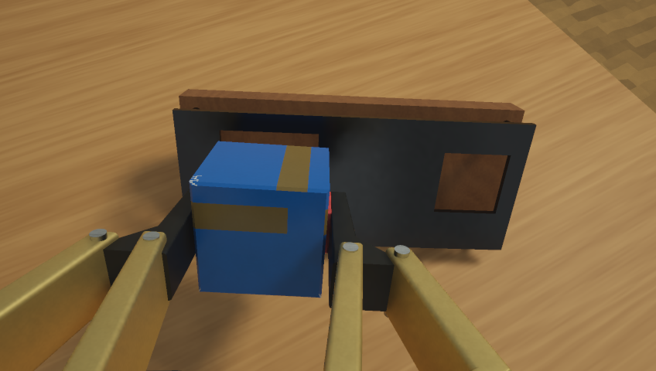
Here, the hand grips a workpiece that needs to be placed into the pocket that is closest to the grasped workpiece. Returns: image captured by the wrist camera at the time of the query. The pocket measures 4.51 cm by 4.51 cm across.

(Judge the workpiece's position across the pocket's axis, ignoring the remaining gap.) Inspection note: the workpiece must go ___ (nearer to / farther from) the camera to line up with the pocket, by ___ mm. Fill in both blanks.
Farther from, 4 mm
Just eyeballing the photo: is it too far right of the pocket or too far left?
It's too far right.
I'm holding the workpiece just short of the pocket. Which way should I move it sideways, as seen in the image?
Left.
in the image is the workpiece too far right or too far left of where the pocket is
too far right
